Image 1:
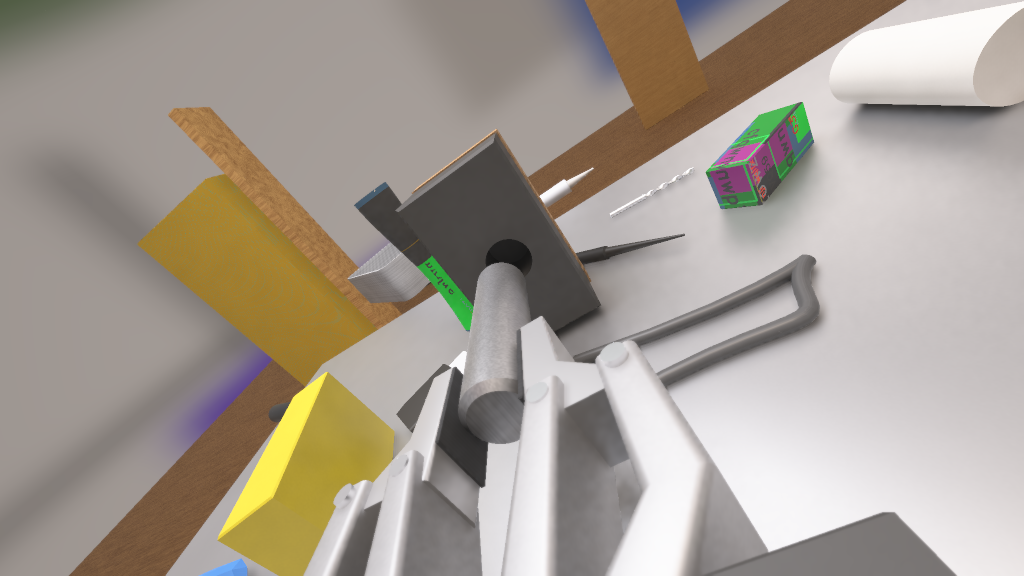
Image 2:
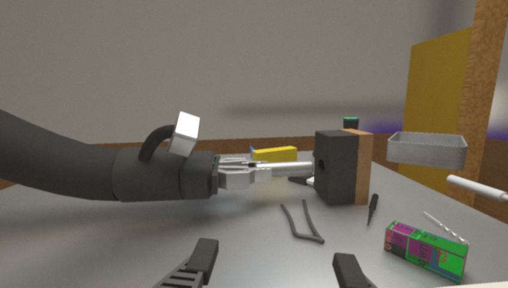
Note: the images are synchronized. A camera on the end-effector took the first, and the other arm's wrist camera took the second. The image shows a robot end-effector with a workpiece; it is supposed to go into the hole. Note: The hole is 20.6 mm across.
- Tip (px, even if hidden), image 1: (501, 283)
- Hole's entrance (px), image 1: (508, 261)
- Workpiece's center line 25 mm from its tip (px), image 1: (501, 311)
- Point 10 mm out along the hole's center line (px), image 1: (509, 270)
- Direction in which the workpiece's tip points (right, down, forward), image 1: [-0.02, -0.43, 0.90]
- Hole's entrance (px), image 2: (321, 166)
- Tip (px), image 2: (311, 167)
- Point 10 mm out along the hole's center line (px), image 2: (314, 167)
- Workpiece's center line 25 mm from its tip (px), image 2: (293, 168)
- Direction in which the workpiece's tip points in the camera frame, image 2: [0.99, -0.04, 0.13]
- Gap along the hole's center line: 12 mm
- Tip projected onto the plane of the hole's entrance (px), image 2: (319, 167)
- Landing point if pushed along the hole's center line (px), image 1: (501, 272)
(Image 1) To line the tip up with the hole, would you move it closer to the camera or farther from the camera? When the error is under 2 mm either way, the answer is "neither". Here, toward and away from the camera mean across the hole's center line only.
Closer
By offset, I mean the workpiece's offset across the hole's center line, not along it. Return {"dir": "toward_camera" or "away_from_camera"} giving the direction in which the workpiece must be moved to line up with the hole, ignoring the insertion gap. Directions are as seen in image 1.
{"dir": "toward_camera"}
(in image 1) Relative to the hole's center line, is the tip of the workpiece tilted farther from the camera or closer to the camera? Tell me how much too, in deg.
1° farther
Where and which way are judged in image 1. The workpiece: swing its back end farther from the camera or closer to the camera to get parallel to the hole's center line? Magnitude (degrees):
1° farther
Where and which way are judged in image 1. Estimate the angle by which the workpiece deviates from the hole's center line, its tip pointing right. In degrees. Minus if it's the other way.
0
